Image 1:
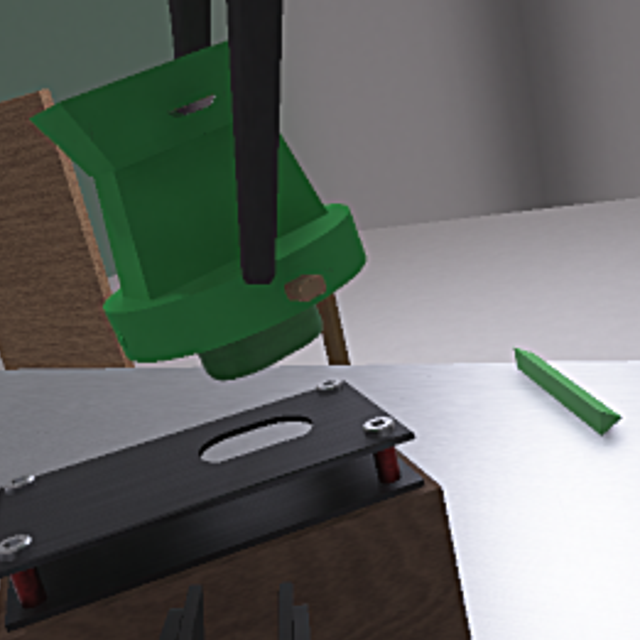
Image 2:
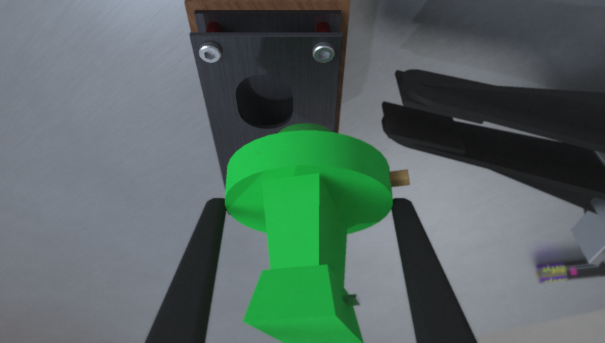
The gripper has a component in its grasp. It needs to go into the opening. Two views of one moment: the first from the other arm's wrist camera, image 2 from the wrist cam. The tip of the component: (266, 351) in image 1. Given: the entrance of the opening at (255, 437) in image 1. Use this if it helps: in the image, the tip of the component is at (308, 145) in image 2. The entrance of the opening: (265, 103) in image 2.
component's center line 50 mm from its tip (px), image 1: (164, 104)
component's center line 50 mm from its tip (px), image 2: (310, 310)
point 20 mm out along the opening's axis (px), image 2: (262, 148)
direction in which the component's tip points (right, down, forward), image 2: [-0.01, -0.88, 0.47]
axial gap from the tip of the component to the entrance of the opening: 22.3 mm
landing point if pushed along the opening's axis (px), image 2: (307, 93)
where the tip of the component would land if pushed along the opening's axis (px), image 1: (292, 451)

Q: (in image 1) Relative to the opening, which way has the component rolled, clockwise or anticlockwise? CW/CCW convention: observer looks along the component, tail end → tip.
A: anticlockwise

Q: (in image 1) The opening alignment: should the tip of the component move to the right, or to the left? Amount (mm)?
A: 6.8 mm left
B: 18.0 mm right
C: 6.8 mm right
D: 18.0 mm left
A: A

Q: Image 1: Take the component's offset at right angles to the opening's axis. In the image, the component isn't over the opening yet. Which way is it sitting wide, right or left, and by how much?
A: Right, 6.8 mm

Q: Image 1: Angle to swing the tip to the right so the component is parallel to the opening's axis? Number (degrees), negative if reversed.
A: -8

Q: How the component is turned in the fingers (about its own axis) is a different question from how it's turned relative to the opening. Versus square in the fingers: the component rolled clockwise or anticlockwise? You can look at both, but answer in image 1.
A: anticlockwise

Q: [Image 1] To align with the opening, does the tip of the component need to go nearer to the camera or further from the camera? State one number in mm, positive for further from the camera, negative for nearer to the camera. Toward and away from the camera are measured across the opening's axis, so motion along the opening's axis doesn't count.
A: 13.7

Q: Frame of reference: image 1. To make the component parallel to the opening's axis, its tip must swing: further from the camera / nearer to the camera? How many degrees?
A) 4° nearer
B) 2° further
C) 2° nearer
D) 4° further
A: C
